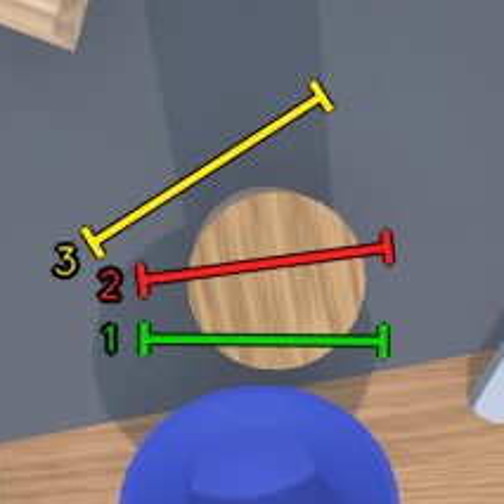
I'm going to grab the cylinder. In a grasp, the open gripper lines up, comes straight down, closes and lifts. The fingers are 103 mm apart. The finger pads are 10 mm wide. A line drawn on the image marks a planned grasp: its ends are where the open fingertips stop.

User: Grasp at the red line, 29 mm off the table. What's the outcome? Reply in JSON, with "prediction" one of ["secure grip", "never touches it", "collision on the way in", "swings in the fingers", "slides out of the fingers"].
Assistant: {"prediction": "secure grip"}
